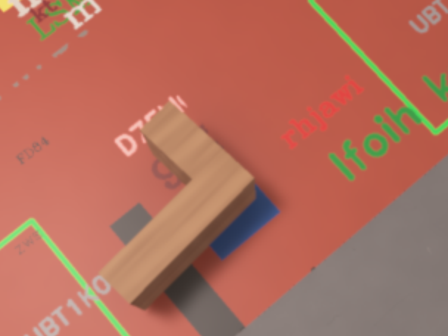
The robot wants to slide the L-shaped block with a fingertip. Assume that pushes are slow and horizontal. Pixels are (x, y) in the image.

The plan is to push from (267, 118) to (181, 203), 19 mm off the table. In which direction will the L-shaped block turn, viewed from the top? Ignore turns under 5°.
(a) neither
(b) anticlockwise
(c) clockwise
a
